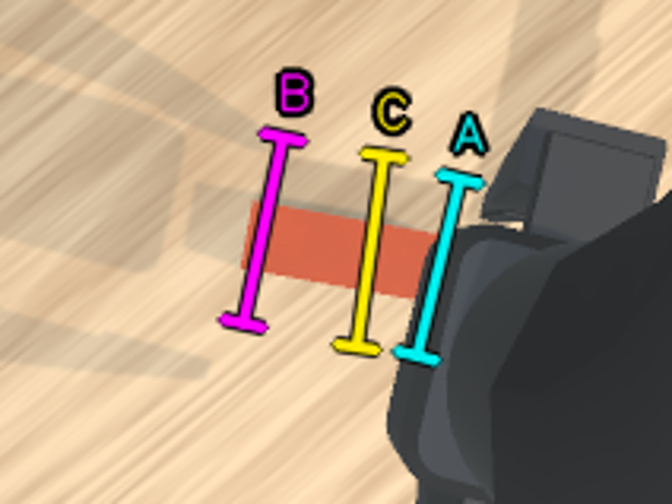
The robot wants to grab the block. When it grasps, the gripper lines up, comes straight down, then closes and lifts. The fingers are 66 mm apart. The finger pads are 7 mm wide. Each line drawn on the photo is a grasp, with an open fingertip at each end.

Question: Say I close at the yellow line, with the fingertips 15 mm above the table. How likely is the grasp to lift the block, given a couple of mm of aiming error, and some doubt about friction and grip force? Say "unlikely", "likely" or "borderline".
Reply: likely
